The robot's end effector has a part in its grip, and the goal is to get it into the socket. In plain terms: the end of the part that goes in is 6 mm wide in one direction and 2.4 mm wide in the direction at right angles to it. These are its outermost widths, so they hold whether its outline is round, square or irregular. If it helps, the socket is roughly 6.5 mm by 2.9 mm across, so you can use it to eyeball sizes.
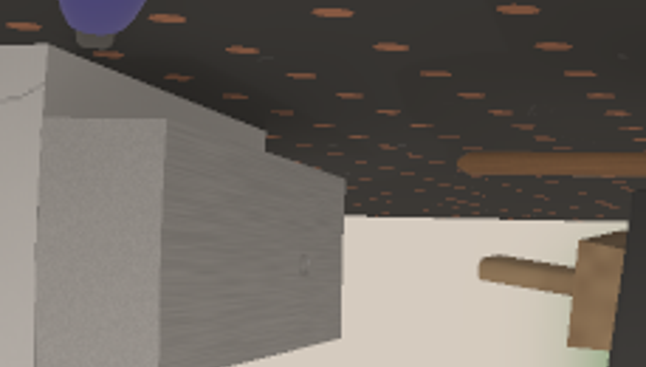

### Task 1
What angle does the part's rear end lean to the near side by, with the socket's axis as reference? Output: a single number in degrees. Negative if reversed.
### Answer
17
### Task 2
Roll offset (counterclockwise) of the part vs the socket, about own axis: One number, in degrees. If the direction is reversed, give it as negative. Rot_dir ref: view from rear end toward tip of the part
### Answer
7
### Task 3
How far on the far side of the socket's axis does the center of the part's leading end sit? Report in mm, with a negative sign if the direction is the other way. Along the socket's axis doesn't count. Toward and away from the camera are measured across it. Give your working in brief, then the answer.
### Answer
Tip at (488, 267), socket at (304, 265)
Gap along the axis ≈ 30.4 mm
Pushed straight in, it lands at (215, 258)
Its miss has a component of 88.5 px to the near side
Scale that way ≈ 2.28 px/mm
Offset = 88.5 / 2.28 = 38.8 mm
So: -38.8
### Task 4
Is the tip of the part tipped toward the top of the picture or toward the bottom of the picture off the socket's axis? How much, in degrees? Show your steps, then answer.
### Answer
Tip at (488, 267)
10 mm back along its center line: (577, 282)
If it were straight, that would be at (583, 269)
The difference has a component of 12.6 px toward the bottom of the picture
At about 9.63 px/mm, that's 12.6 / 9.63 = 1.3 mm
Its rear end leans asin(1.3 / 10) = 7° that way, so its tip points toward the top of the picture
So: 7 degrees up
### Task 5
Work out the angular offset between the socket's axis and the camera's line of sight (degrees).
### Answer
75
